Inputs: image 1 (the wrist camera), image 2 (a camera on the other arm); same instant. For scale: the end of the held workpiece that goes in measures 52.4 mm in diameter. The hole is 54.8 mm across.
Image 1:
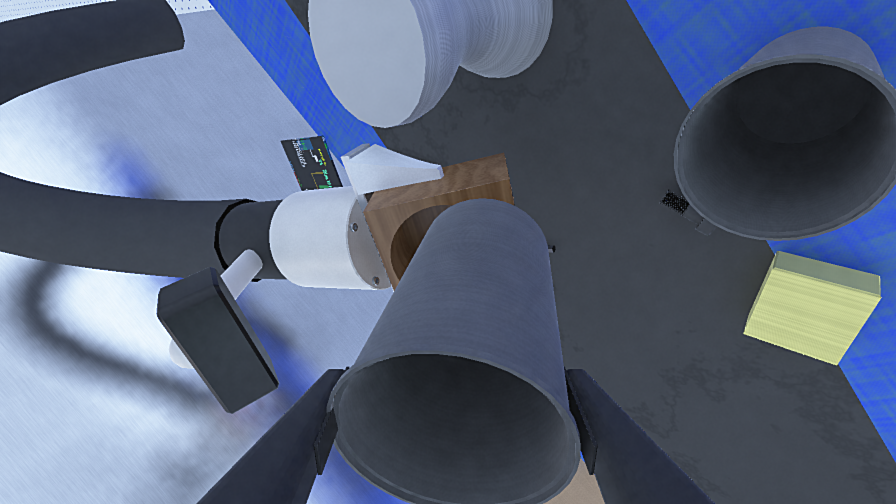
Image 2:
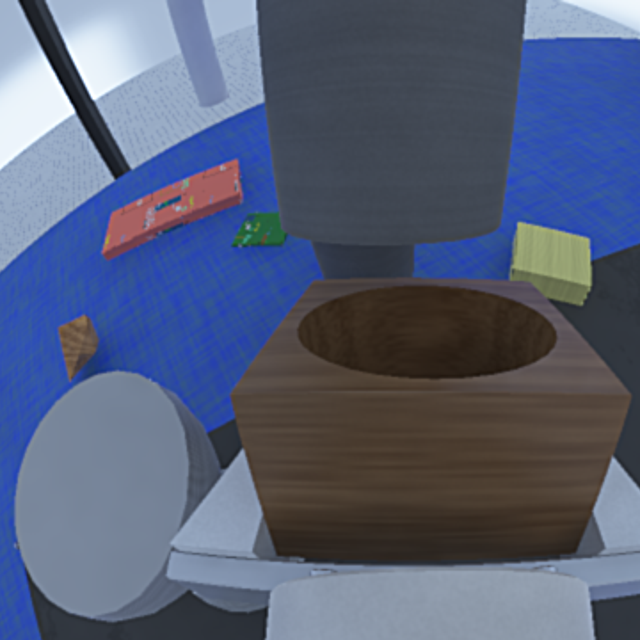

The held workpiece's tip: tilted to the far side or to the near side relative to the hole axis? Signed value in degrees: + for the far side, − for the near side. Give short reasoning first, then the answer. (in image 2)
Tip at [391, 214]
50 mm back along its center line: [391, 13]
If it were straight, that would be at [389, 20]
The difference has a component of 8.3 px to the near side
At about 1.39 px/mm, that's 8.3 / 1.39 = 6.0 mm
Its rear end leans asin(6.0 / 50) = 7° that way, so its tip points to the far side
Answer: 7
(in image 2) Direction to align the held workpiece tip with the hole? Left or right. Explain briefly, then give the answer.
Tip at [391, 214], hole at [427, 319]
Gap along the axis ≈ 20.2 mm
Pushed straight in, it lands at [392, 293]
Its miss has a component of 35.2 px left
Scale that way ≈ 4.3 px/mm
Offset = 35.2 / 4.3 = 8.2 mm
Answer: right
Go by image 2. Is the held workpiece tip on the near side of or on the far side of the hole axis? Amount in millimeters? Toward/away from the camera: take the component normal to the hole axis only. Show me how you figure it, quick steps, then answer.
Image 2: tip at [391, 214], hole at [427, 319]
Image 1: tip at [485, 256], hole at [447, 258]
Let g be the gap along the axis, d the offset away from image 2's camera, and s the offset to the right in image 2
s ≈ -8.2 mm
In image 2 it looks 25.6 mm out along the axis: 0.94 g + 0.34 d + 0.02 s = 25.6
In image 1 it looks 15.5 mm across the axis (right is positive): 0.93 d + 0.36 s = 15.5
Solving: g = 20.2 mm, d = 19.8 mm
Answer: 19.8 mm to the far side
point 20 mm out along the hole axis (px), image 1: [444, 280]
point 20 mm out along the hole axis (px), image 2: [429, 225]
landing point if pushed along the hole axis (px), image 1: [484, 234]
